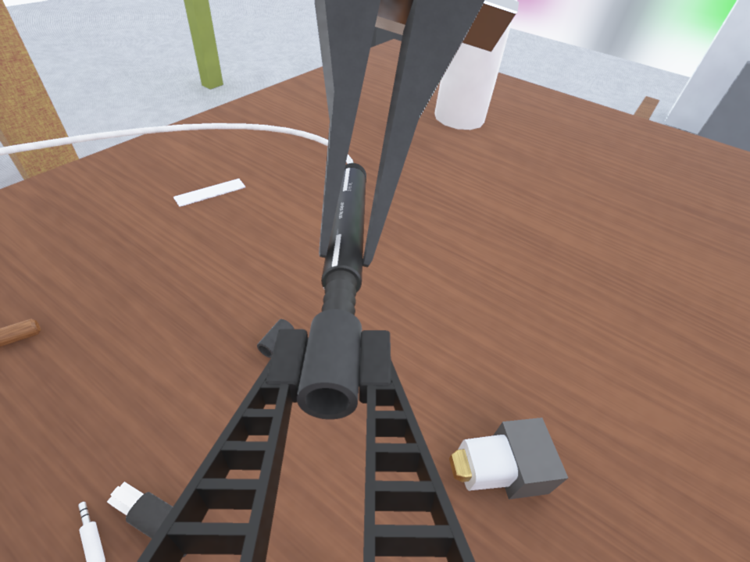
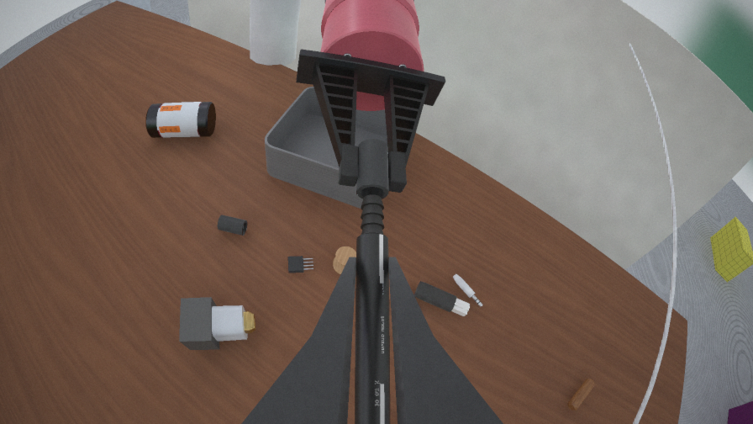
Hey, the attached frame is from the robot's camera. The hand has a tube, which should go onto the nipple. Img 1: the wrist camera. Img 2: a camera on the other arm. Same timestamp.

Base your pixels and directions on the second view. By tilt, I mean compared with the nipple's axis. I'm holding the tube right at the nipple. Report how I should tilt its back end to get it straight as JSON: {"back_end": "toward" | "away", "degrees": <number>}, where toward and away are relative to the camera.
{"back_end": "toward", "degrees": 2}
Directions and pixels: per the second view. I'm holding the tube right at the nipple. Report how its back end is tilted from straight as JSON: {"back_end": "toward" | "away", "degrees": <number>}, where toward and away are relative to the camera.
{"back_end": "away", "degrees": 2}
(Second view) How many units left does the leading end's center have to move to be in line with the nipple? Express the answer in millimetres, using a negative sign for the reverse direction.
0
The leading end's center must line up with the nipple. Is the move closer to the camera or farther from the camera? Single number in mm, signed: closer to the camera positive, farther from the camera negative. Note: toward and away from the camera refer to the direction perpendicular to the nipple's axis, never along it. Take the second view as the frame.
0
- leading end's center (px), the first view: (336,327)
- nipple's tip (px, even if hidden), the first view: (337,320)
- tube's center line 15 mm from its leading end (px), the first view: (331,366)
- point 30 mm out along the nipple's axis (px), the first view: (328,401)
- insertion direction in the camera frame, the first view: [0.00, -0.59, 0.81]
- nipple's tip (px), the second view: (372,198)
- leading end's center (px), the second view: (372,193)
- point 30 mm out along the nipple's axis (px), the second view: (372,146)
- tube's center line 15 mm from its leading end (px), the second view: (372,166)
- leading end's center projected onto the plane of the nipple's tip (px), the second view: (372,198)
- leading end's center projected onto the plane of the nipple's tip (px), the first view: (337,320)
